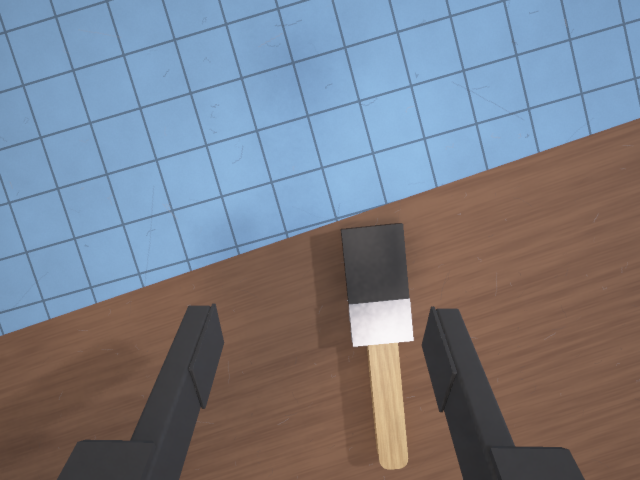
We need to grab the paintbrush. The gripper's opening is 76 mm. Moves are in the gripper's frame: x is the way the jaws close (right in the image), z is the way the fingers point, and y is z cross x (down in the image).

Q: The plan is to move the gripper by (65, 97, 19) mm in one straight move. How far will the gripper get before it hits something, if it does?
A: All the way

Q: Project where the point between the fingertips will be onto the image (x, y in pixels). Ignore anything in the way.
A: (436, 418)

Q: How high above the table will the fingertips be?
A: 30 mm
